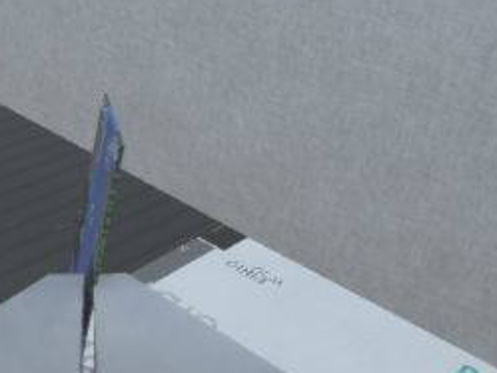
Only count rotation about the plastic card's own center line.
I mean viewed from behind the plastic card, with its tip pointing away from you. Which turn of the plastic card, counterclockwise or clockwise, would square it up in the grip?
Counterclockwise
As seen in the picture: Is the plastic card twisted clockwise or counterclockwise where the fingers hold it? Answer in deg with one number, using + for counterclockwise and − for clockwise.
-11
